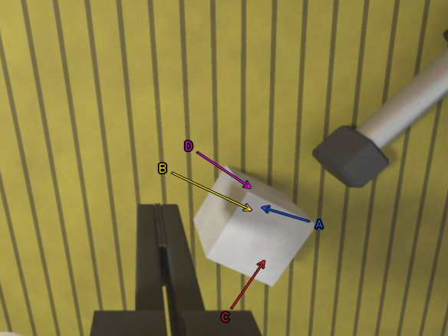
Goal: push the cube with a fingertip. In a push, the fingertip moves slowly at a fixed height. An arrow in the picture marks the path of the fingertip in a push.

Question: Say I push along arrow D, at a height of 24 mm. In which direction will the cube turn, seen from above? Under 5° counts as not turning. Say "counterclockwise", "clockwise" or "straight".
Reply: clockwise
